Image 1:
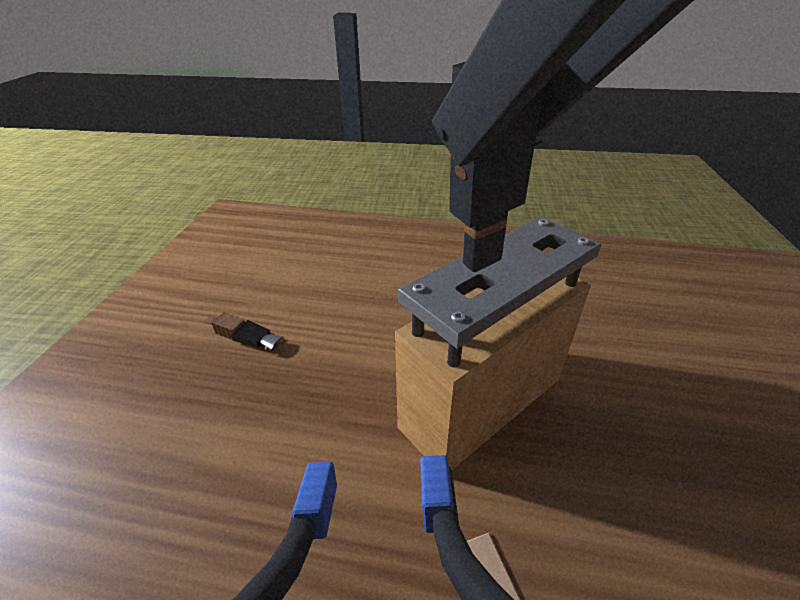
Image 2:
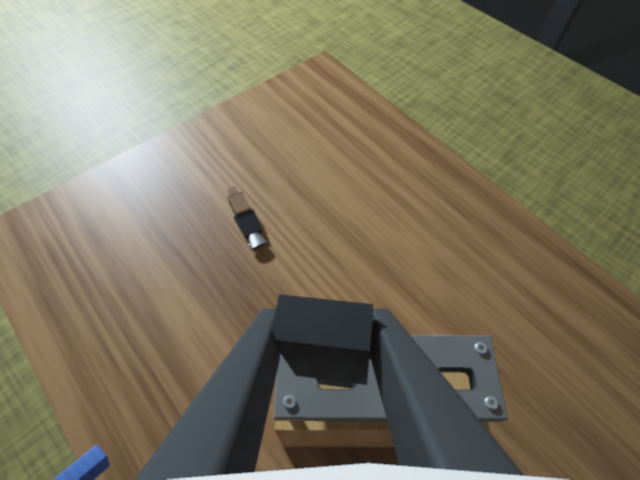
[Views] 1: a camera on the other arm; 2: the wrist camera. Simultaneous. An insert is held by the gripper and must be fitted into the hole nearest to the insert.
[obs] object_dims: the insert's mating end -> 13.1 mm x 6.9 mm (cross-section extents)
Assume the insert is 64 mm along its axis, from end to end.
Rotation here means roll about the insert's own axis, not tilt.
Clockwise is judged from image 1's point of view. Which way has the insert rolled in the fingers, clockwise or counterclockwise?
Clockwise
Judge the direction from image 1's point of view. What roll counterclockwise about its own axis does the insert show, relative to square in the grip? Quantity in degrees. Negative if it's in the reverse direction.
-8
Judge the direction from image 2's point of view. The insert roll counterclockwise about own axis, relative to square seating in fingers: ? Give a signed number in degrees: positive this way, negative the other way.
-8
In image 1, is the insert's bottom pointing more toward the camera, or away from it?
Away
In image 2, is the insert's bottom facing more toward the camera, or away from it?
Away
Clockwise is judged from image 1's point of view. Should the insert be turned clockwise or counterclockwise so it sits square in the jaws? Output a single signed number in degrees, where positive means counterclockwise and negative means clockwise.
8
